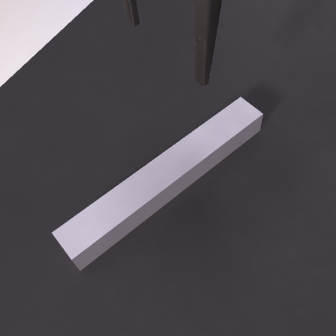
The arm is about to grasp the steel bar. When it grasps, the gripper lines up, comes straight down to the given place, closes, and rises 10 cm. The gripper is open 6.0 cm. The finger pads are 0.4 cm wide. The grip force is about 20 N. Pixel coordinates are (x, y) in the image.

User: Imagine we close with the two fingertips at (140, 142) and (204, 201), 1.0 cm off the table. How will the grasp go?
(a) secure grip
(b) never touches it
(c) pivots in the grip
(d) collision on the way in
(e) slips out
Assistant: a
